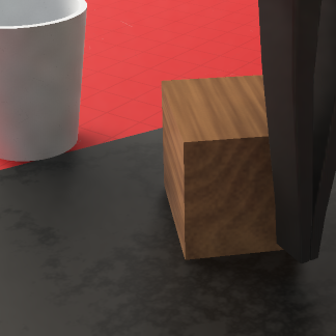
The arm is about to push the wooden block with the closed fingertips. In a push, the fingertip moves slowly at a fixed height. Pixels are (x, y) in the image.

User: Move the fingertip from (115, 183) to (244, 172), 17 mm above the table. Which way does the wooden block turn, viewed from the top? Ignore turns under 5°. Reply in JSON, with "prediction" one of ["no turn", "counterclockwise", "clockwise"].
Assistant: {"prediction": "clockwise"}
